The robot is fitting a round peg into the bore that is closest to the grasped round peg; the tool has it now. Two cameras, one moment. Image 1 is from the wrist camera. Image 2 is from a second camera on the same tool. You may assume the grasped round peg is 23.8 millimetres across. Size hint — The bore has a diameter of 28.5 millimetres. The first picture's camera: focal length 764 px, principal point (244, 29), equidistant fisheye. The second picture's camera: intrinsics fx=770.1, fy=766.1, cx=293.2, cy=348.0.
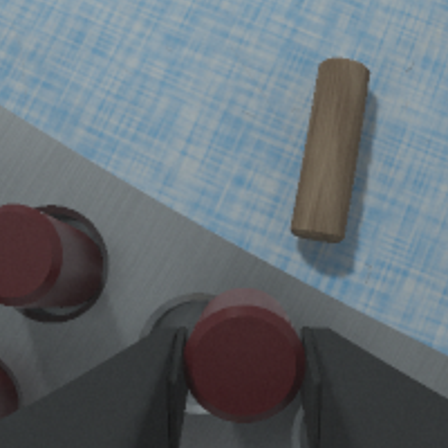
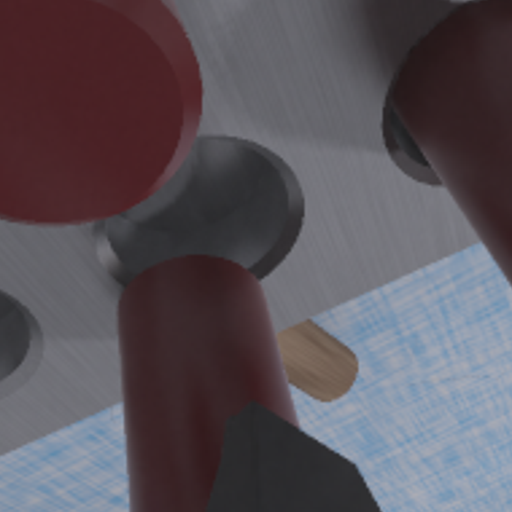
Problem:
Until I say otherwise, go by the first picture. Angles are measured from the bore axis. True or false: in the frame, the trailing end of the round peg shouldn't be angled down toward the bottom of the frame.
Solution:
True
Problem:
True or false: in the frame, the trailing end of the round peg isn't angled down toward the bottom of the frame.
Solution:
False
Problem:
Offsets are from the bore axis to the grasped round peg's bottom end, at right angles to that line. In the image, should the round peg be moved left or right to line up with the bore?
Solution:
Left
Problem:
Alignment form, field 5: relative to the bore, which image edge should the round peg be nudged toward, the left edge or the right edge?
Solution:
Left edge
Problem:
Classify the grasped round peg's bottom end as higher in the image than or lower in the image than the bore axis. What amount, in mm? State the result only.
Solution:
Higher, 5.9 mm
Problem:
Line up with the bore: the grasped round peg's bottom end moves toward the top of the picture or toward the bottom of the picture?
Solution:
Down
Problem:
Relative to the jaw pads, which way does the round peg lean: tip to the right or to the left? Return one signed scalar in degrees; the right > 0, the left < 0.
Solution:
0
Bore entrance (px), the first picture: (198, 353)
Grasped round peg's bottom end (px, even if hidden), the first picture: (244, 332)
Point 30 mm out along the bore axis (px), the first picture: (189, 361)
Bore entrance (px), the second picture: (202, 227)
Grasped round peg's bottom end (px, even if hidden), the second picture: (191, 304)
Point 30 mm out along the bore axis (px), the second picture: (249, 375)
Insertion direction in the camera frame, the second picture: [-0.28, -0.73, 0.62]
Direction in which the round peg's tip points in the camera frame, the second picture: [-0.20, -0.71, 0.67]
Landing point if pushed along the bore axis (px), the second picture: (187, 290)
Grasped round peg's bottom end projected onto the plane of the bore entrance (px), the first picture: (244, 331)
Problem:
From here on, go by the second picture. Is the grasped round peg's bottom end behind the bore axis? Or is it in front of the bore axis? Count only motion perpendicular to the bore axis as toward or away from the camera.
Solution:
Behind
